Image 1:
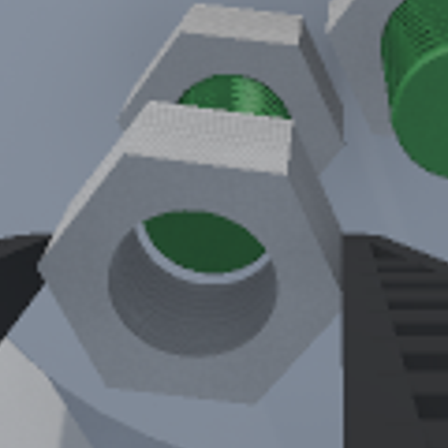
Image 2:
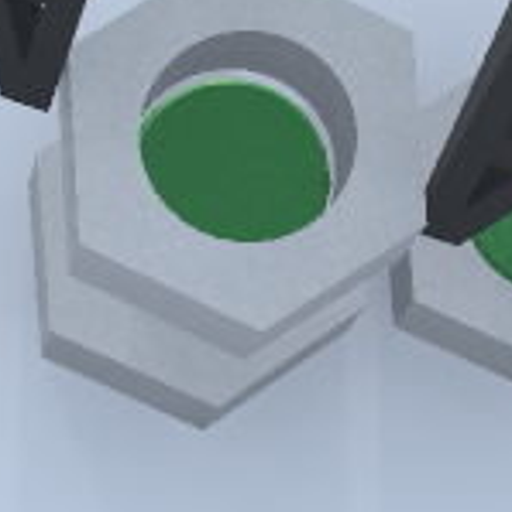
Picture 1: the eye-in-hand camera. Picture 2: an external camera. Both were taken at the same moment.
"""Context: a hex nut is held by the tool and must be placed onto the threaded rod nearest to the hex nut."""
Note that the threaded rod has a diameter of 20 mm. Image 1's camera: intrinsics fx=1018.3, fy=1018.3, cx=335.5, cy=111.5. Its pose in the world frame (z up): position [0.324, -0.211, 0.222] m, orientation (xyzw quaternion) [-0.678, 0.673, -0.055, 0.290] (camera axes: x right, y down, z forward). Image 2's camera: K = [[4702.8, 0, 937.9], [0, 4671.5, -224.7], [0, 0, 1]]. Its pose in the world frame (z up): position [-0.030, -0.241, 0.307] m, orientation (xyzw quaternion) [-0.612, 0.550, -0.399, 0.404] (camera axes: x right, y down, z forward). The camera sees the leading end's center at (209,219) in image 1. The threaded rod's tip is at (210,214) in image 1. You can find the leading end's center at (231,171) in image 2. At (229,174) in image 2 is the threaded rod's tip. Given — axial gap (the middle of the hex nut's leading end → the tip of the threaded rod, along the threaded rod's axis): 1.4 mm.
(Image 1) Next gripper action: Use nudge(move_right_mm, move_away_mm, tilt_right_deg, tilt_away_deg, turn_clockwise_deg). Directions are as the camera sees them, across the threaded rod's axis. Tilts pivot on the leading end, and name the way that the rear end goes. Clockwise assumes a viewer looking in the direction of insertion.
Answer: nudge(0.0, 0.0, 0, 0, 0)
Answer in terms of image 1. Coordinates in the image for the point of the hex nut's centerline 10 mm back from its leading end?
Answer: (200,256)
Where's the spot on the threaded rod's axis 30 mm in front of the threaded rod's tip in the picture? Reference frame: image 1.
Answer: (179,342)
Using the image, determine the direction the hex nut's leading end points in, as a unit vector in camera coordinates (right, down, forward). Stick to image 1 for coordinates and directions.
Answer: [0.00, -0.37, 0.93]
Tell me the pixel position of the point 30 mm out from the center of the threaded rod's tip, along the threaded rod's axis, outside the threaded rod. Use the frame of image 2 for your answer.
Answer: (261,110)
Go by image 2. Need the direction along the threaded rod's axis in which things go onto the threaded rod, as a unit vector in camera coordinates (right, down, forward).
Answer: [-0.24, 0.27, 0.93]
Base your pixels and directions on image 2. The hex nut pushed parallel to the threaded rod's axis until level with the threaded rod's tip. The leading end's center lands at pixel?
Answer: (229,174)
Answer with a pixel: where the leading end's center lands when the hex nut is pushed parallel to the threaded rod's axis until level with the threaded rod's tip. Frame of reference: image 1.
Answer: (210,214)
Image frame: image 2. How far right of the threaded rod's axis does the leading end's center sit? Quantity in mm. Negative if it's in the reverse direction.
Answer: 0.0
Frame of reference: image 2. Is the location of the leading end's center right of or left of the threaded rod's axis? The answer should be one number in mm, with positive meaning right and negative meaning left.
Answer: 0.0
